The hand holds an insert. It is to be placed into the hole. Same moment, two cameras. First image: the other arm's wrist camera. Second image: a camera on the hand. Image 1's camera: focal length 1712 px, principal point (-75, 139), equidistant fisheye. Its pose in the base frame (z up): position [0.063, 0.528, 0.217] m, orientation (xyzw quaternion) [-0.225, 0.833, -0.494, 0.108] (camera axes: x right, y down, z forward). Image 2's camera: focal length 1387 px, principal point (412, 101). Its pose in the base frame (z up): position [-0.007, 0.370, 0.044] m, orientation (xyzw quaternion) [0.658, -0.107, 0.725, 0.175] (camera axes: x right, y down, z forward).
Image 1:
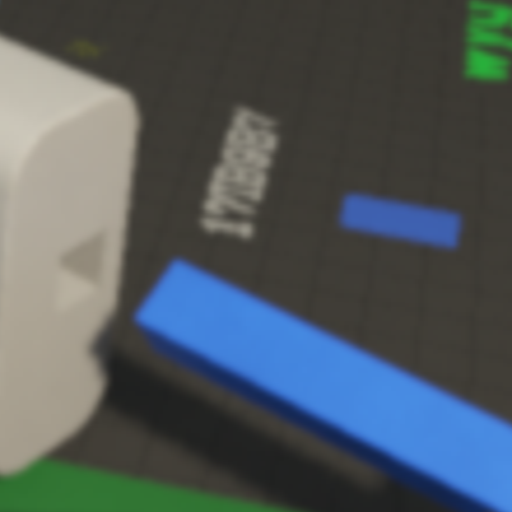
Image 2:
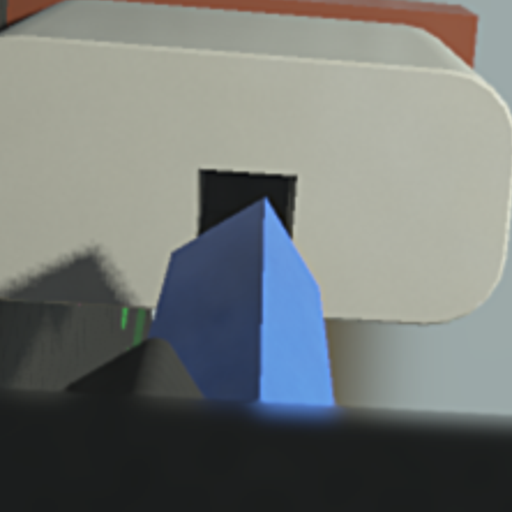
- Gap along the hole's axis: 1.81 cm
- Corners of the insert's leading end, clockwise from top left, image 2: (171, 252), (265, 197), (319, 287), (227, 341)
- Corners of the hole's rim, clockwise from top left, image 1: (60, 255), (106, 228), (99, 287), (54, 315)
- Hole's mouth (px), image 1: (80, 272)
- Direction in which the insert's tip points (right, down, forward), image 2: [-0.10, -0.15, 0.98]
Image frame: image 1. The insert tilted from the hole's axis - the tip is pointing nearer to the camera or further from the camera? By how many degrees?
0°
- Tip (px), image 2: (246, 269)
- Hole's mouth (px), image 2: (244, 220)
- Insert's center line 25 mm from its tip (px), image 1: (279, 365)
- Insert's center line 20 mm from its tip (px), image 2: (242, 320)
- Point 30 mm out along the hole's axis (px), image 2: (238, 283)
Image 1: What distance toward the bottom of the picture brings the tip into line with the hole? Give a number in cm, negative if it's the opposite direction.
0.16
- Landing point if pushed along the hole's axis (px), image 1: (86, 265)
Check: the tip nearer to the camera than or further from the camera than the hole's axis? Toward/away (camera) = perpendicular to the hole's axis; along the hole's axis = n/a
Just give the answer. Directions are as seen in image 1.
Further
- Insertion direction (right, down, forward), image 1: [-0.72, -0.36, 0.59]
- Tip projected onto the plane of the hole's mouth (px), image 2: (248, 233)
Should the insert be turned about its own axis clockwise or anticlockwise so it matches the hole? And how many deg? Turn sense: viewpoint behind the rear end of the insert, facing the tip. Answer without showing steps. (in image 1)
35° clockwise
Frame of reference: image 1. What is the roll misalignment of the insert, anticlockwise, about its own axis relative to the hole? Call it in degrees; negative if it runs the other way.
35
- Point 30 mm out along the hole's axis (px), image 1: (212, 340)
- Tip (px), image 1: (164, 305)
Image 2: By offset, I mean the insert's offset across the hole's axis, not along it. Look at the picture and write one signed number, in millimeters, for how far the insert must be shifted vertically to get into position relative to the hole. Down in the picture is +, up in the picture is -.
-1.8 mm
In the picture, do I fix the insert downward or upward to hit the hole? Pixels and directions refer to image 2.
Fix it upward in the picture.
